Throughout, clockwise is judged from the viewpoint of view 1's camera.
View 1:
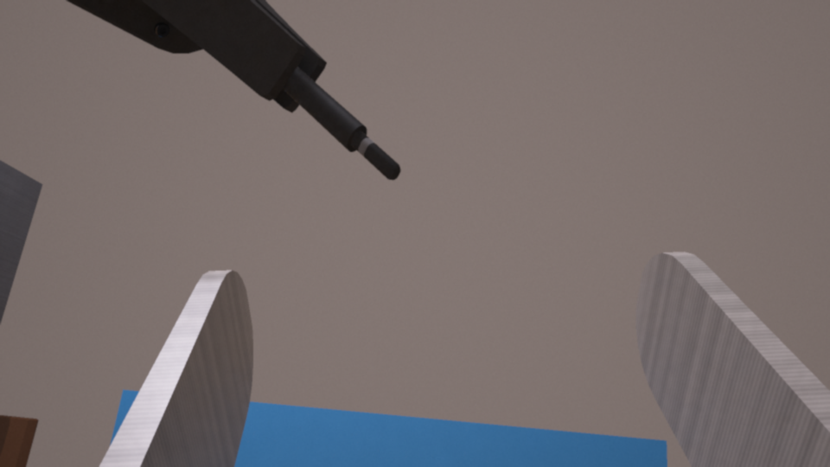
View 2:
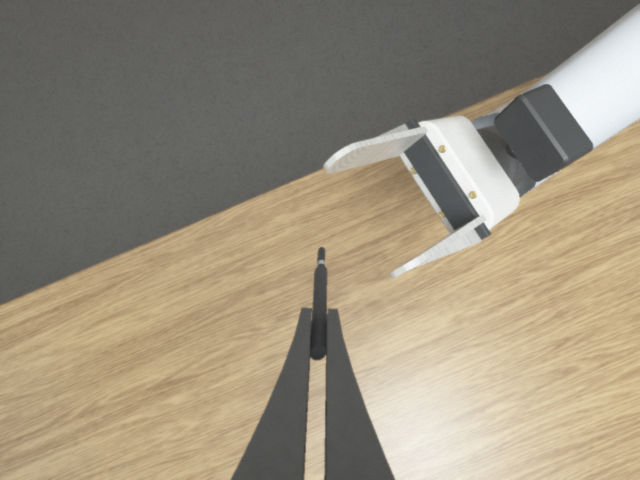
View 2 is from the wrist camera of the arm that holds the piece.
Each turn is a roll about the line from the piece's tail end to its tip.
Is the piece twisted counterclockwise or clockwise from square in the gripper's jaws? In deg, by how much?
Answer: counterclockwise, 15.2 deg
